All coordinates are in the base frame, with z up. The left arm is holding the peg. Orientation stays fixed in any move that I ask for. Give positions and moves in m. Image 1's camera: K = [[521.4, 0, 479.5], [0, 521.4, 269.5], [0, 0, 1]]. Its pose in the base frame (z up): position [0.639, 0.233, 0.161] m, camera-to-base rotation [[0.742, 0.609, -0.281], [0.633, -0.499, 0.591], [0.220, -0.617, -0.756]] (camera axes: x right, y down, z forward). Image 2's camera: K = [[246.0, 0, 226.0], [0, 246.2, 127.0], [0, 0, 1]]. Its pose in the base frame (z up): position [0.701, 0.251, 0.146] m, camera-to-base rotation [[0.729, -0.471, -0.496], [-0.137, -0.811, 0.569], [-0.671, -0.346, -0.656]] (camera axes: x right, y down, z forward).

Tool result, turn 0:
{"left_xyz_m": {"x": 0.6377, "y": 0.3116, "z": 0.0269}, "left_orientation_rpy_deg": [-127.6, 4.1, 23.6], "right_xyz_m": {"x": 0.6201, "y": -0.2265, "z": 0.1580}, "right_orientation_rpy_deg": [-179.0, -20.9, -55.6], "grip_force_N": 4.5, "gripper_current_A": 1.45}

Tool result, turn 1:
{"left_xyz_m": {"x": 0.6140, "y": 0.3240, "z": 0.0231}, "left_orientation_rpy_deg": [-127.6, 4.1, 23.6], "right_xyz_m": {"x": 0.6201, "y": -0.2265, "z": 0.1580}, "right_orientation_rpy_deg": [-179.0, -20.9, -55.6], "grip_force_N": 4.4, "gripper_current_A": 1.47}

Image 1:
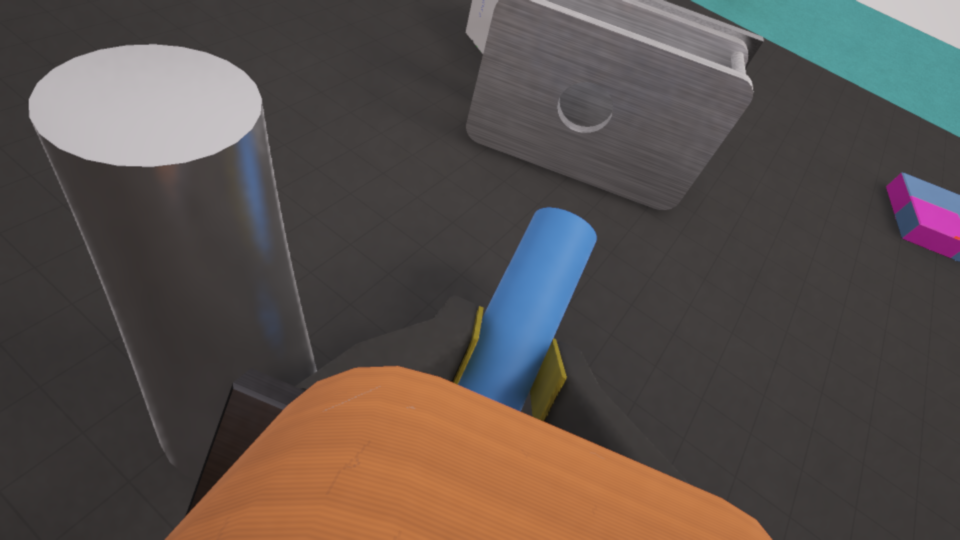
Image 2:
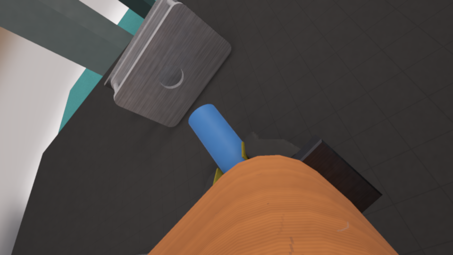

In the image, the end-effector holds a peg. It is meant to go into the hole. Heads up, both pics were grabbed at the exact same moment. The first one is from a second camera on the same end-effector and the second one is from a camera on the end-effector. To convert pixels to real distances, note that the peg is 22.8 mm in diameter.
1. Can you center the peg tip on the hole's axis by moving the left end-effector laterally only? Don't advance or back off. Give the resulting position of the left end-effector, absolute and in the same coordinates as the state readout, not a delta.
{"x": 0.6100, "y": 0.3222, "z": 0.0215}
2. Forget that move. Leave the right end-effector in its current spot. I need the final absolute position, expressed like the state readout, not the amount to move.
{"x": 0.6201, "y": -0.2265, "z": 0.1580}
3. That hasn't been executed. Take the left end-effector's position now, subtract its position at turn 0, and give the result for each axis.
{"x": -0.0237, "y": 0.0124, "z": -0.0038}
